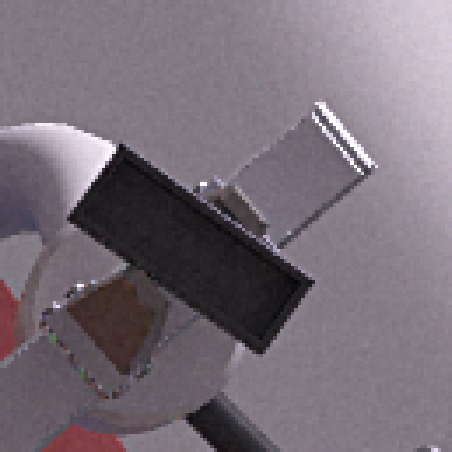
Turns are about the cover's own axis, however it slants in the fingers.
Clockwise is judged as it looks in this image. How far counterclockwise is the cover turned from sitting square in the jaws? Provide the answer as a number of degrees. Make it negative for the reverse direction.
14
